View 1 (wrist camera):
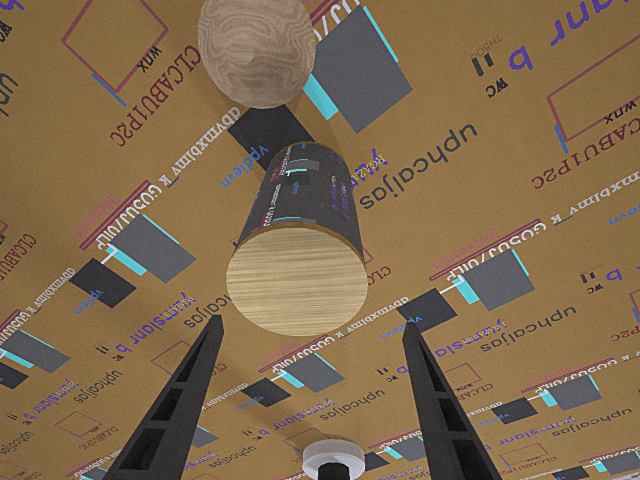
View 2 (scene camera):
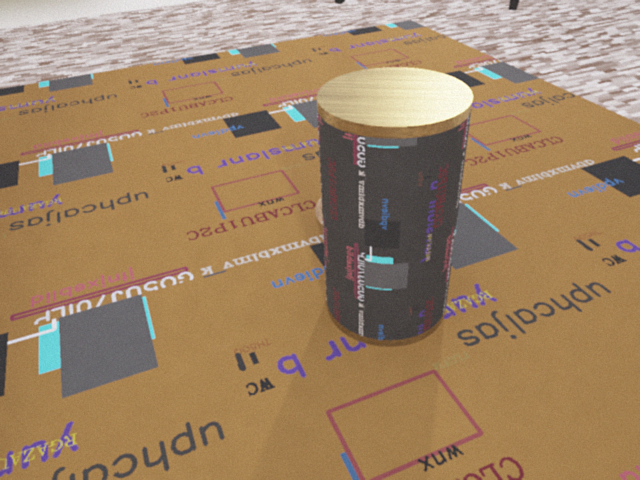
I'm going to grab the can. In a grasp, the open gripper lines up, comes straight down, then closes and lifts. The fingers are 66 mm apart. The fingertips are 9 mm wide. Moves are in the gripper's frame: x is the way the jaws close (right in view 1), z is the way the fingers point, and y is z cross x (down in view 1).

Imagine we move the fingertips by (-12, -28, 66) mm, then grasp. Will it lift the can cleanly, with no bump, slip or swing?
No.

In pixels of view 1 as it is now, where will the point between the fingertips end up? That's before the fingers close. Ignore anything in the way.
(295, 182)
